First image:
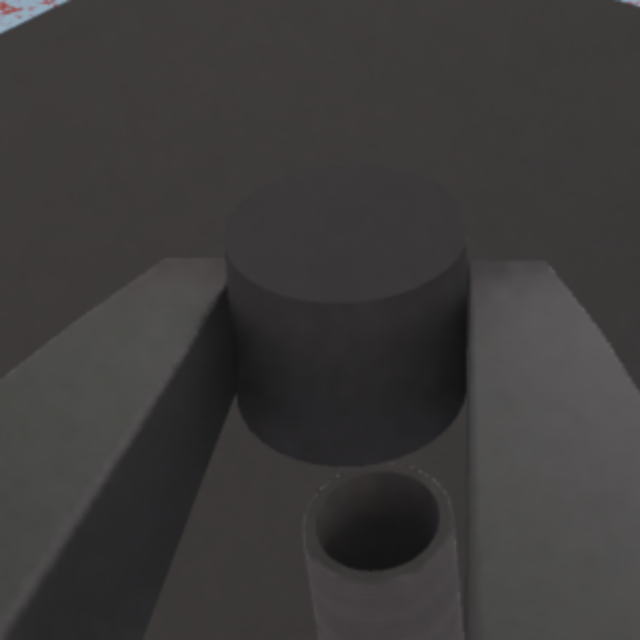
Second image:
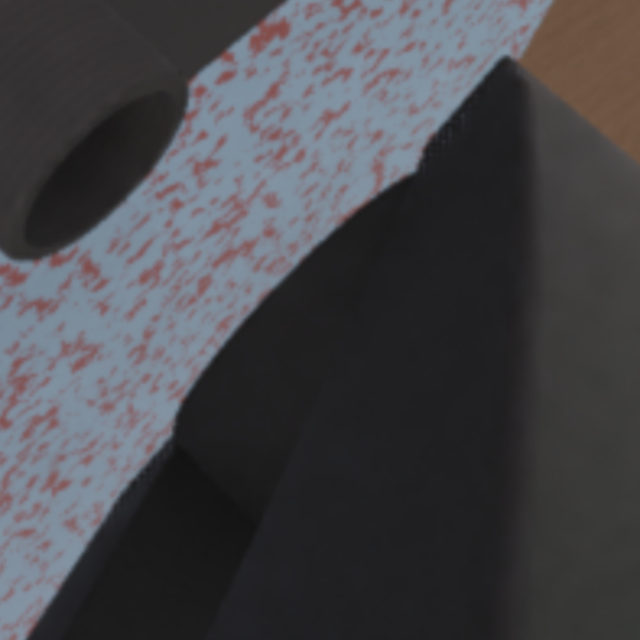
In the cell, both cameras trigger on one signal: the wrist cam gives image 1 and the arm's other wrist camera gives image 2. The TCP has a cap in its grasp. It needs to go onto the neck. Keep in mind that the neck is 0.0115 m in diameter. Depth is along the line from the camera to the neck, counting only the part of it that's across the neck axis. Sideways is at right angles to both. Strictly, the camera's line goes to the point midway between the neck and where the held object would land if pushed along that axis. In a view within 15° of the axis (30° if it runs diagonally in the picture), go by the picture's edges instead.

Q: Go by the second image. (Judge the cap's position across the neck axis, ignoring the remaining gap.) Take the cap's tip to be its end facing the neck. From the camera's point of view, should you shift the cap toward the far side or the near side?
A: The near side
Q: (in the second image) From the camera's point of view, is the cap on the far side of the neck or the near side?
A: The far side
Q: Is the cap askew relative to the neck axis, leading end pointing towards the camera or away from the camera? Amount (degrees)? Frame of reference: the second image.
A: towards, 4.3 degrees
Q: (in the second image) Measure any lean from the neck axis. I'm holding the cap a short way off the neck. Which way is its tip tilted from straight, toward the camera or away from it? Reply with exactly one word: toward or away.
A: toward
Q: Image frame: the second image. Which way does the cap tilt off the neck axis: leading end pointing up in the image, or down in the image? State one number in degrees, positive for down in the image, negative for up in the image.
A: -1.9
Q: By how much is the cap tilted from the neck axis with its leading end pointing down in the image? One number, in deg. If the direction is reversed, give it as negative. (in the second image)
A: -1.9
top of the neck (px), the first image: (377, 519)
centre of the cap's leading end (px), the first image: (352, 387)
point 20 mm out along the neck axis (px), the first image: (353, 315)
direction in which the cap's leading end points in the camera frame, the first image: [-0.01, 0.90, 0.43]
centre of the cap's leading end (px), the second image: (304, 300)
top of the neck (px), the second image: (102, 170)
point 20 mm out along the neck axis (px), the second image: (414, 464)
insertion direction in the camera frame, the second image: [-0.74, -0.61, 0.28]
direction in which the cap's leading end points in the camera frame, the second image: [-0.72, -0.66, 0.22]
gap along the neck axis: 11 mm
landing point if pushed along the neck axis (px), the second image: (143, 149)
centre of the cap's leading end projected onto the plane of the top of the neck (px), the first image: (365, 491)
